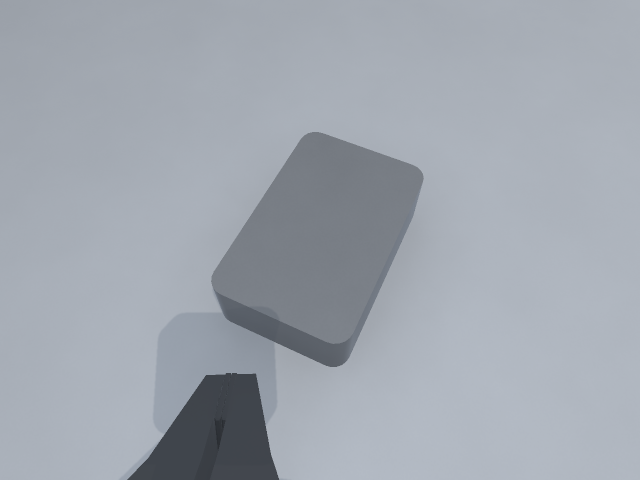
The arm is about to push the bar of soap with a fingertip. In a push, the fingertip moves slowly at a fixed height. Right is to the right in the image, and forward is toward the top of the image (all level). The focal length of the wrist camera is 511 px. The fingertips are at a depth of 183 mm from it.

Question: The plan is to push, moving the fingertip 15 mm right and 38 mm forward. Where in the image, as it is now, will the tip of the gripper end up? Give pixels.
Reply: (280, 294)

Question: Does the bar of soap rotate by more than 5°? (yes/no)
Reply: no

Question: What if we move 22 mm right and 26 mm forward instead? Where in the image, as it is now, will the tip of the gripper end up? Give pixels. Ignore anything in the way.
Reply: (295, 322)

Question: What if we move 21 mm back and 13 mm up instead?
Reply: (221, 447)
